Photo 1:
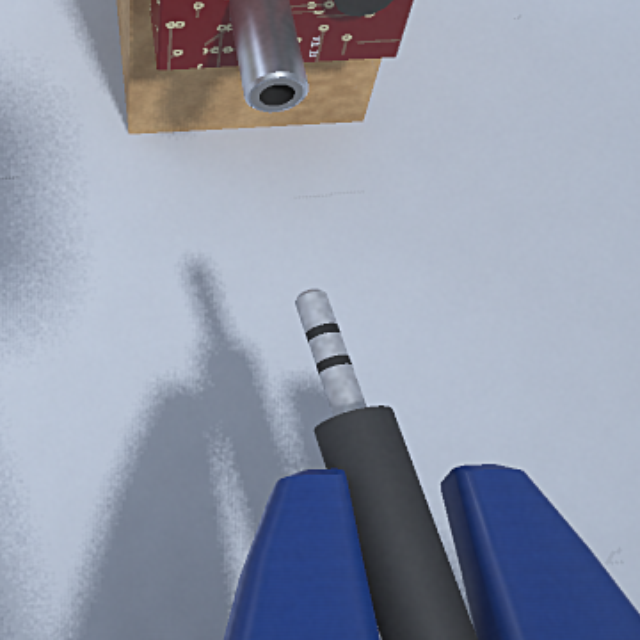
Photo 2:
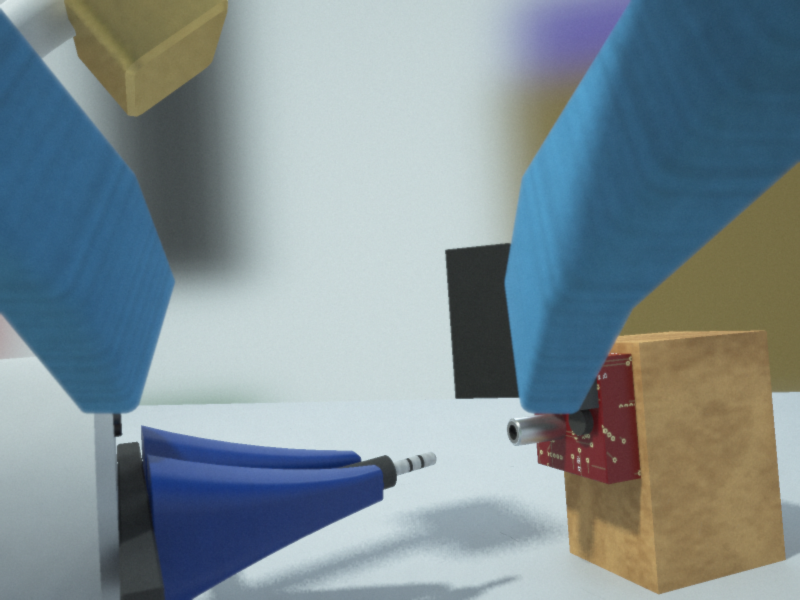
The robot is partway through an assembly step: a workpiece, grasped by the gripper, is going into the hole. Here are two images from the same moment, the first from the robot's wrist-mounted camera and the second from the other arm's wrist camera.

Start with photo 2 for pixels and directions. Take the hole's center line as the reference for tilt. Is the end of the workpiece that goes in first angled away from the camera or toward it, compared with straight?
away
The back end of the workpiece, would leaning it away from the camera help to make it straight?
Yes
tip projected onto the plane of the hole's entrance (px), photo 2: [514, 445]
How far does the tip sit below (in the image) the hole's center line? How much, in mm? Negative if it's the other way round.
3.5
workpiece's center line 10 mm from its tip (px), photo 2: [401, 467]
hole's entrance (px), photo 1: [276, 94]
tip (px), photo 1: [309, 293]
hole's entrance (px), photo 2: [513, 432]
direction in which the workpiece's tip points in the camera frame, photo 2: [0.84, -0.12, 0.52]
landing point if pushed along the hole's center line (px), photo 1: [273, 113]
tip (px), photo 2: [433, 457]
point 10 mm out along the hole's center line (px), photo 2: [481, 436]
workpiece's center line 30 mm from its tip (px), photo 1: [411, 589]
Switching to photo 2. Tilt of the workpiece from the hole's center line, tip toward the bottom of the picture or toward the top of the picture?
up
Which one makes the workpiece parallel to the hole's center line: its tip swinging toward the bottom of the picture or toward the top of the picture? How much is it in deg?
down, 6°
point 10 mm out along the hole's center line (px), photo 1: [290, 164]
